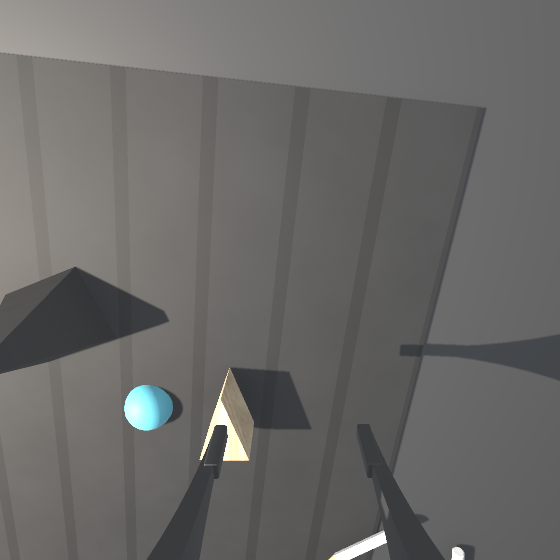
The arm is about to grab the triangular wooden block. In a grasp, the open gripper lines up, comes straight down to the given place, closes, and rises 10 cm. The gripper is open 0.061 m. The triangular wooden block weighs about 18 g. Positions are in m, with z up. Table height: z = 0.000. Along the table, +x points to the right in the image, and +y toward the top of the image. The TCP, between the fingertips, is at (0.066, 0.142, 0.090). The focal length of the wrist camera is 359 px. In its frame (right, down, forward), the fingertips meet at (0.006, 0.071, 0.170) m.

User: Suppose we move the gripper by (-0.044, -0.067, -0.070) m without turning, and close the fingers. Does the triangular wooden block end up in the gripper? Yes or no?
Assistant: Yes

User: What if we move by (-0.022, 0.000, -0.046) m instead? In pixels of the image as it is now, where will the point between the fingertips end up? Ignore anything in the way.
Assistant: (253, 375)

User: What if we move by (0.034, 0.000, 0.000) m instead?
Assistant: (364, 431)

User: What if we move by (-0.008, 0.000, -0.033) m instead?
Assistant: (277, 388)

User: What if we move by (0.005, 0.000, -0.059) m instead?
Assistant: (298, 365)
